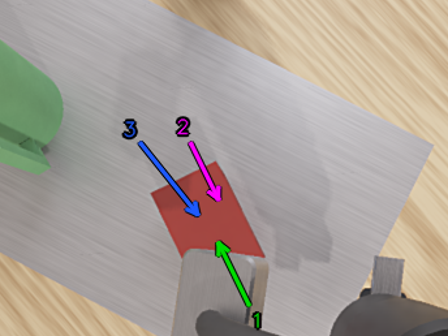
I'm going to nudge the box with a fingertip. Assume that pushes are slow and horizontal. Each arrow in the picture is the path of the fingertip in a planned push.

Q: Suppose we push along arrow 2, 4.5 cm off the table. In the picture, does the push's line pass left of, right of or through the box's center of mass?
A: Right of it

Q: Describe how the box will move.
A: It slides, and turns clockwise by about 25° (seen from above).
